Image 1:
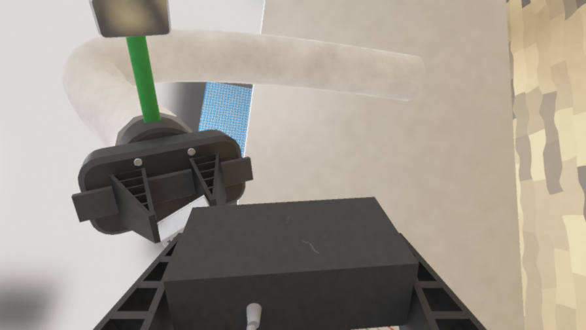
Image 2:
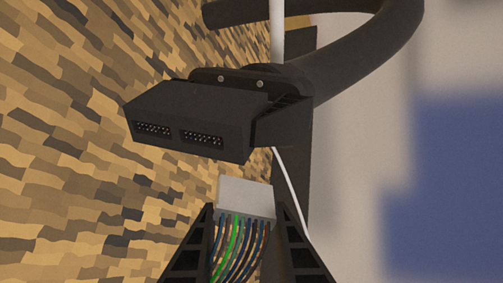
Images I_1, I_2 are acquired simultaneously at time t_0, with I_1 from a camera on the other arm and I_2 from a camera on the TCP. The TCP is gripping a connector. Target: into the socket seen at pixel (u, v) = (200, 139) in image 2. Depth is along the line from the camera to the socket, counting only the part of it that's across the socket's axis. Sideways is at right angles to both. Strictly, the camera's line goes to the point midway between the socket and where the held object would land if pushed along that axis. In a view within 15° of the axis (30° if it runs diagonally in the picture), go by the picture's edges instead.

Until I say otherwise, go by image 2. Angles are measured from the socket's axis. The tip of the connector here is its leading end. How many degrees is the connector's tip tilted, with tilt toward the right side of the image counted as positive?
-21°
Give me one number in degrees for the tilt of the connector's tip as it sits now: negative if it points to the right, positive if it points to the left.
+21°
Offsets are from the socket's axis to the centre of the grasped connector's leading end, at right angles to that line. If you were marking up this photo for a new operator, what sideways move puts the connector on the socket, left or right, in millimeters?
Left, 32.6 mm
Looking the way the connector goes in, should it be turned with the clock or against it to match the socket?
Against it
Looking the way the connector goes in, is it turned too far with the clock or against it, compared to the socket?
With it
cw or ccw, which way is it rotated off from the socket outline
cw
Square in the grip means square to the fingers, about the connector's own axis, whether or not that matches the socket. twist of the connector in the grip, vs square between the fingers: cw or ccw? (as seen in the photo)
cw
